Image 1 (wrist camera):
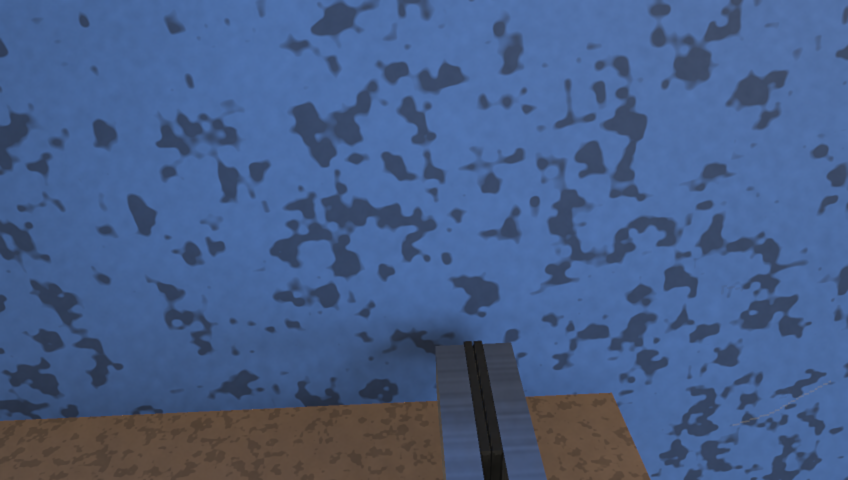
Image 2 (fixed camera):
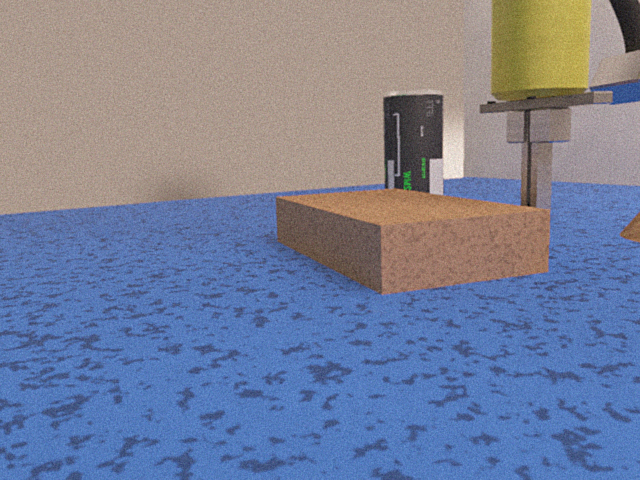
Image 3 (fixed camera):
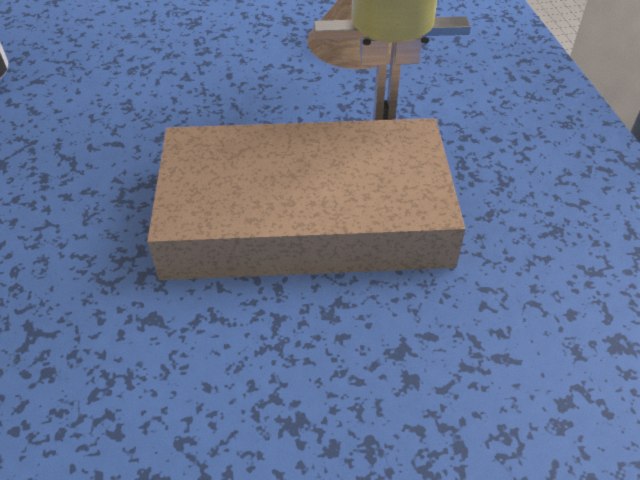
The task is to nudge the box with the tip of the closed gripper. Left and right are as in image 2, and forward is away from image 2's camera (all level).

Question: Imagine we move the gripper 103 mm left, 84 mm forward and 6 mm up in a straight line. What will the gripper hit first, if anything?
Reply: The box
